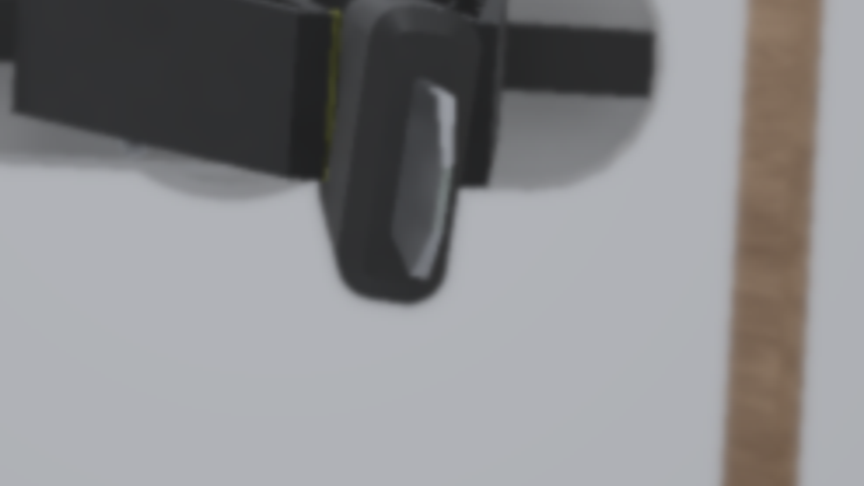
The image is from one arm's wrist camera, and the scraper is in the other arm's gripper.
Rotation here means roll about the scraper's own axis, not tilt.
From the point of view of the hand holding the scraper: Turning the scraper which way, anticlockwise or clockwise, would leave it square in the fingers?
Clockwise
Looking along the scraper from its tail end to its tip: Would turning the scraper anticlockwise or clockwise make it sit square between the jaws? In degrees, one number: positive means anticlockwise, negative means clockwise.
-5
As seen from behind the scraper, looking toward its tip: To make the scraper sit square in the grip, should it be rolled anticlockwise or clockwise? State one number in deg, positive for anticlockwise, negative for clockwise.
-5
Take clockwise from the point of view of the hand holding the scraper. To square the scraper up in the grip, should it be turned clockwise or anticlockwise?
Clockwise
